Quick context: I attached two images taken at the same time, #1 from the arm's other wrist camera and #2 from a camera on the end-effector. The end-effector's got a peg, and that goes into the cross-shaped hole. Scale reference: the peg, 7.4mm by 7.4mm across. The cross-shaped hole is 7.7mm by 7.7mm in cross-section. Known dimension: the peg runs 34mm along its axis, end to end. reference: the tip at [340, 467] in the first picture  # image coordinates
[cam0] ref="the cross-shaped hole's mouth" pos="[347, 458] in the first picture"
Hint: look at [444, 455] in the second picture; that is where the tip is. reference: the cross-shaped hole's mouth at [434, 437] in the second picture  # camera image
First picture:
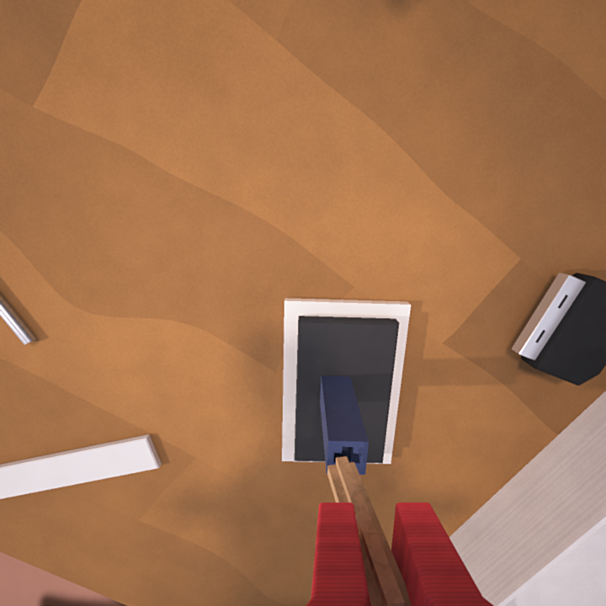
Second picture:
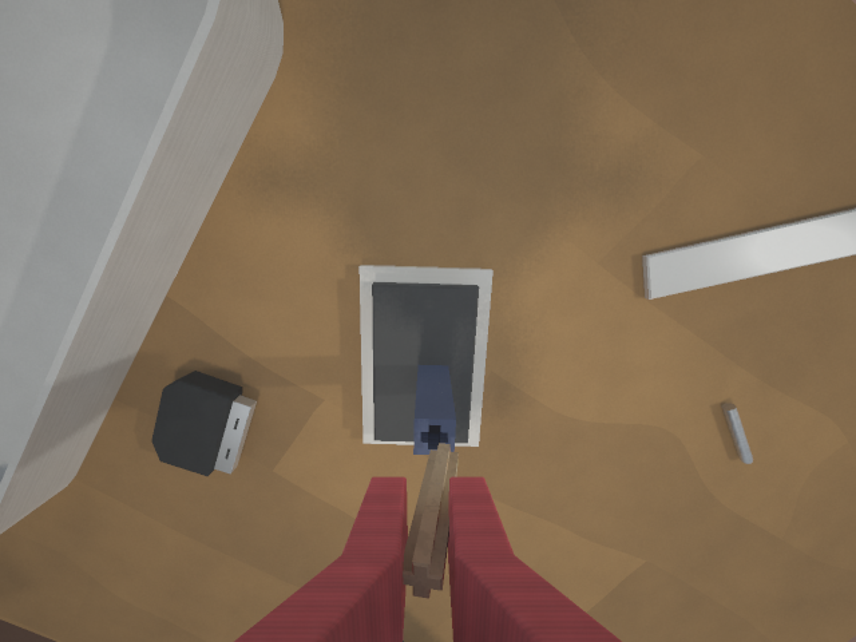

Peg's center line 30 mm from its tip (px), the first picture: [384, 591]
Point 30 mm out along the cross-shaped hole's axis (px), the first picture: [366, 567]
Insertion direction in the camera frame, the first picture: [0.00, -0.27, 0.96]
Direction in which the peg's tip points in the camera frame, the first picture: [-0.16, -0.29, 0.94]
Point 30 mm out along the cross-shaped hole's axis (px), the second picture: [437, 529]
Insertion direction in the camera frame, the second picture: [0.00, -0.27, 0.96]
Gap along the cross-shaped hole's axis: 5.3 mm
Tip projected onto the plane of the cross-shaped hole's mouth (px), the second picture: [443, 442]
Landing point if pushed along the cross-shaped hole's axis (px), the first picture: [338, 453]
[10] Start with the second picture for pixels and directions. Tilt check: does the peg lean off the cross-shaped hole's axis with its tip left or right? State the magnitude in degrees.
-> Right, 9°
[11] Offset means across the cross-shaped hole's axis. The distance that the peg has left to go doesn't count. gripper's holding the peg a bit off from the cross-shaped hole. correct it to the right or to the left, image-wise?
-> to the left
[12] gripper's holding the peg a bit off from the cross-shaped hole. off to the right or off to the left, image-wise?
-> to the right
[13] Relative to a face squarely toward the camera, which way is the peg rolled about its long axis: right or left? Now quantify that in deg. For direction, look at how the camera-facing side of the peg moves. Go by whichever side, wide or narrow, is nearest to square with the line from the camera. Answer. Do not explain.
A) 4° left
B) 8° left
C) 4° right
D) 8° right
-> B
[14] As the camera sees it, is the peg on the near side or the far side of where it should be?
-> the far side
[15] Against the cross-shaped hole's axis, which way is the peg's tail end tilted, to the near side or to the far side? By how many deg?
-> Near side, 1°
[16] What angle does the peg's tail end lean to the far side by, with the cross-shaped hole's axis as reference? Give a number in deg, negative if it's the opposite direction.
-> -1
